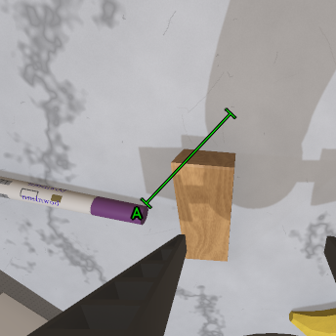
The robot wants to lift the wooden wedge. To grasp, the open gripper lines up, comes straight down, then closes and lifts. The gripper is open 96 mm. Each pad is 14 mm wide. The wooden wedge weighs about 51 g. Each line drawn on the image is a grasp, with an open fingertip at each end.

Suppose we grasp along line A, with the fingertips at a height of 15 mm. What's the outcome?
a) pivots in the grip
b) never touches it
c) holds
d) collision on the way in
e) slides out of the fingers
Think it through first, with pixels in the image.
Open fingertips: (146, 203) and (230, 113)
Way in: clear.
The fingers overlap it by 21 mm from their tips.
They meet a corner or a slope.
That's too steep for friction to hold.
Answer: e
